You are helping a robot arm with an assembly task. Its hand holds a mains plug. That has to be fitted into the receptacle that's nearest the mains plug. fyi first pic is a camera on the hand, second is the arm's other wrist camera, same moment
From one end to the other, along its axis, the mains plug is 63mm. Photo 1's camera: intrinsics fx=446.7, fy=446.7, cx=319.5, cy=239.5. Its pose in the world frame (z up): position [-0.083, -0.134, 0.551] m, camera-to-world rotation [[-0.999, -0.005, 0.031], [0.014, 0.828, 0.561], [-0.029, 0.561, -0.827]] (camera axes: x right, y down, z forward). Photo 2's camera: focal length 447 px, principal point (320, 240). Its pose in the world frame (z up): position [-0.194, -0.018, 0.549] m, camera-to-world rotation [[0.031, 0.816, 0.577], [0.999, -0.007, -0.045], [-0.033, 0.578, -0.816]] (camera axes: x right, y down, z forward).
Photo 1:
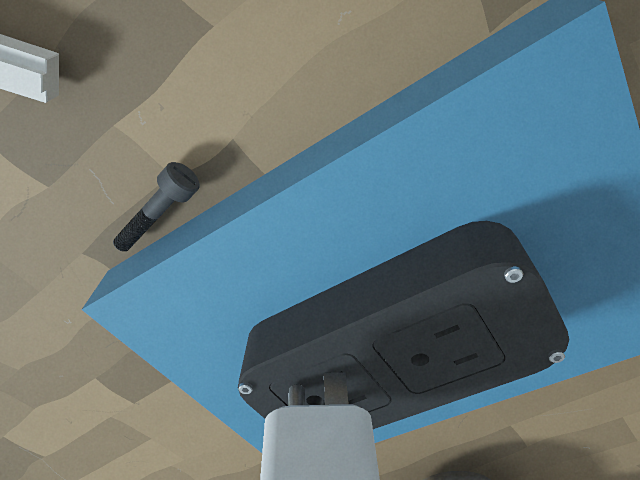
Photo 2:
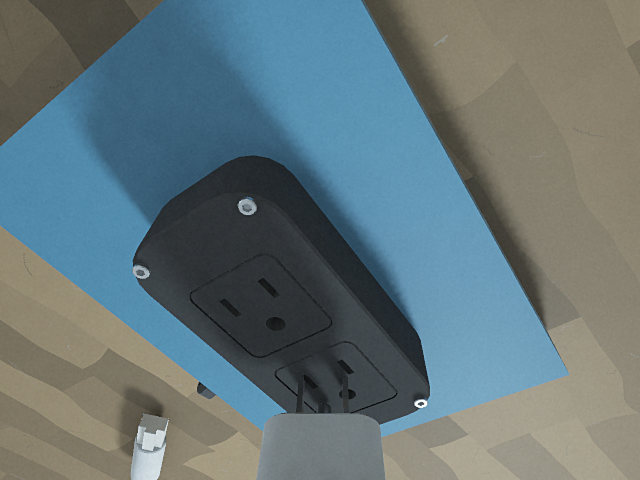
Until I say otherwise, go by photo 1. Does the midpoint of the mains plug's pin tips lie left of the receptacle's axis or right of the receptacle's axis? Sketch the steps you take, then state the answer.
Leading end at (316, 387), receptacle at (330, 394)
Gap along the axis ≈ 0.7 mm
Pushed straight in, it lands at (316, 385)
Its miss has a component of 14.1 px left
Scale that way ≈ 3.32 px/mm
Offset = 14.1 / 3.32 = 4.2 mm
=> left
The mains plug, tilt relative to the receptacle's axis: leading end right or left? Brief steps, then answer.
Leading end at (316, 387)
20 mm back along its center line: (318, 452)
If it were straight, that would be at (314, 451)
The difference has a component of 4.5 px right
At about 3.84 px/mm, that's 4.5 / 3.84 = 1.2 mm
Its rear end leans asin(1.2 / 20) = 3° that way, so its leading end points left
=> left
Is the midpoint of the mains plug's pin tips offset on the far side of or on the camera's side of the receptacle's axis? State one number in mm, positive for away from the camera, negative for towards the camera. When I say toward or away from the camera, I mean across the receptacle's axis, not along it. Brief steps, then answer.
Photo 1: leading end at (316, 387), receptacle at (330, 394)
Photo 2: leading end at (323, 394), receptacle at (336, 384)
Let g be the gap along the axis, d the offset away from photo 1's camera, and s the offset to the right in photo 1
s ≈ -4.3 mm
In photo 1 it looks -1.8 mm out along the axis: 0.8 g + 0.6 d + 0.01 s = -1.8
In photo 2 it looks -3.9 mm across the axis (right is positive): 1.0 d + 0.01 s = -3.9
Solving: g = 0.7 mm, d = -3.9 mm
=> -3.9
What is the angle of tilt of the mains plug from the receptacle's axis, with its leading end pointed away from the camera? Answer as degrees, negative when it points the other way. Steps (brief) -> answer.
If it were straight, the mains plug would be seen about 52° from end-on
It's seen about 53° from end-on
Its rear end leans 53 - 52 = 1° away from the camera, so its leading end points towards the camera
=> -1
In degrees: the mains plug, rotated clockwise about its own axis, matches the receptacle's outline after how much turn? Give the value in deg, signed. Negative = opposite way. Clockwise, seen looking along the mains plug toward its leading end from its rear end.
-33
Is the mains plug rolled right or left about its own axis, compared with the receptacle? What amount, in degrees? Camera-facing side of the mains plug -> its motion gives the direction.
33° right
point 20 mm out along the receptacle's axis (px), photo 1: (330, 458)
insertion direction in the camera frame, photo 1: [0.03, -0.56, 0.83]
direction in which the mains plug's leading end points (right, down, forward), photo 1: [-0.03, -0.57, 0.82]
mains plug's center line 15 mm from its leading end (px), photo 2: (322, 439)
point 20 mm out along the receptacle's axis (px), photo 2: (336, 448)
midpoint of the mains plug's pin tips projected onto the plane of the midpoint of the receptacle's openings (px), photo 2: (323, 392)
